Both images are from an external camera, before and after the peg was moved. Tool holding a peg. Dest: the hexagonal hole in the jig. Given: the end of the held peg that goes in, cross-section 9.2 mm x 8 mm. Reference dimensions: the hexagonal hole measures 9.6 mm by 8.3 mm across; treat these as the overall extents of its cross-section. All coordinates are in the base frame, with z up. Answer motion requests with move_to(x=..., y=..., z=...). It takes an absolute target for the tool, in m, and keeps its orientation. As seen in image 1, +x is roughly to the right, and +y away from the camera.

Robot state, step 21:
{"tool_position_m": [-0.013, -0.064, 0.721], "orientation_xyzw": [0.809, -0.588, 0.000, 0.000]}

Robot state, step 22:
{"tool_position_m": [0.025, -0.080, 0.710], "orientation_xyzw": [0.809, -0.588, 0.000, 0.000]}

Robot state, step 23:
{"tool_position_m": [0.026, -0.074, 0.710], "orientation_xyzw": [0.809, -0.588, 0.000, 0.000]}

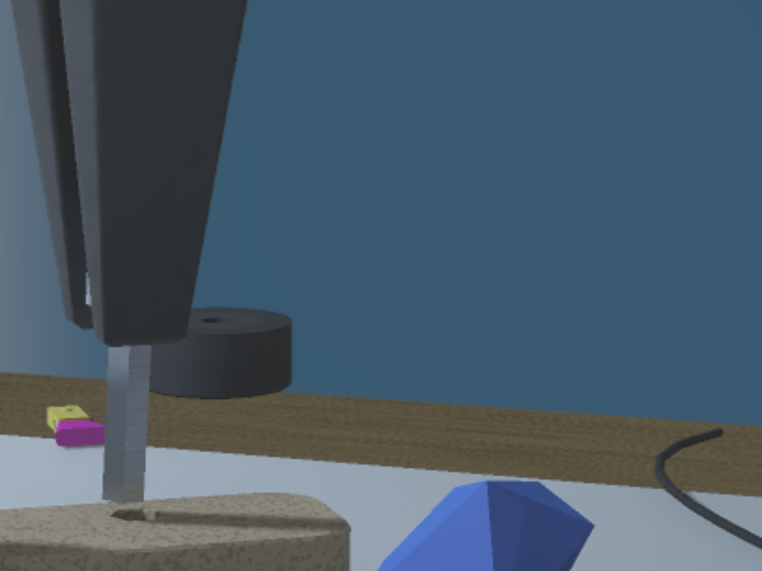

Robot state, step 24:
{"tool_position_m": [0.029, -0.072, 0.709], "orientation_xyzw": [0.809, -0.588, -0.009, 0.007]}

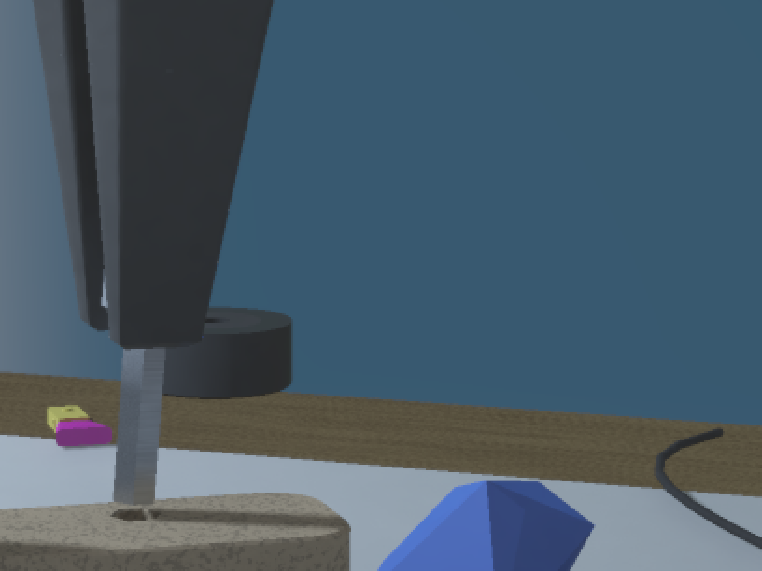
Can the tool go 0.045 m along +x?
move_to(x=0.074, y=-0.072, z=0.709)
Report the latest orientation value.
[0.809, -0.588, -0.009, 0.007]
